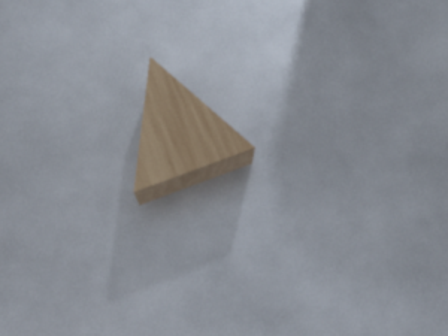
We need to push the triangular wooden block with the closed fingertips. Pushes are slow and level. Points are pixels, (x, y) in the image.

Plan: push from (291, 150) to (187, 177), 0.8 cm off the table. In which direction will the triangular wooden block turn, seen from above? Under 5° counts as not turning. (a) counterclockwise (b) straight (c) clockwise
c
